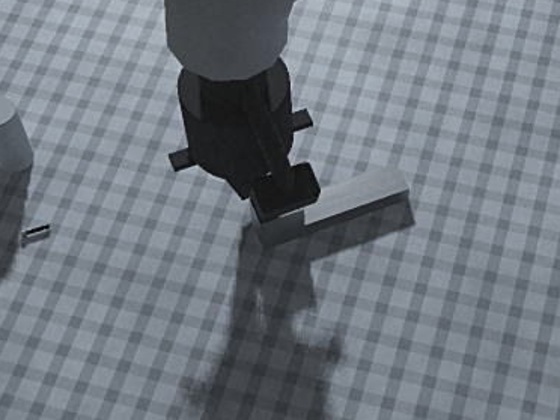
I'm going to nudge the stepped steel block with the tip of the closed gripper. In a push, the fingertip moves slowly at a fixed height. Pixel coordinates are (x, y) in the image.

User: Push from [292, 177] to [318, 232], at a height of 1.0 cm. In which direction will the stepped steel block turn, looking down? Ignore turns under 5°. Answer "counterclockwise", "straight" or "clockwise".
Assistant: counterclockwise
